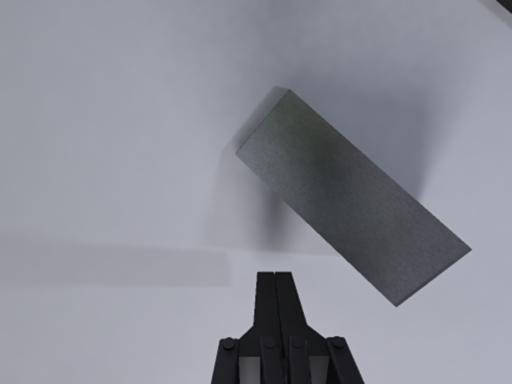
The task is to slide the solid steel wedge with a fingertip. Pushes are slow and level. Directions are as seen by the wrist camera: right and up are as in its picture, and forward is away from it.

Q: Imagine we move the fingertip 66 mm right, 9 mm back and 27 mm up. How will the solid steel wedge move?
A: It slides, and turns counterclockwise by about 35° (seen from above).

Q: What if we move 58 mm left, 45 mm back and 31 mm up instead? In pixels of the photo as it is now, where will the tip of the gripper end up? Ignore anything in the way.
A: (126, 251)

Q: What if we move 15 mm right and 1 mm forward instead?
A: (300, 288)
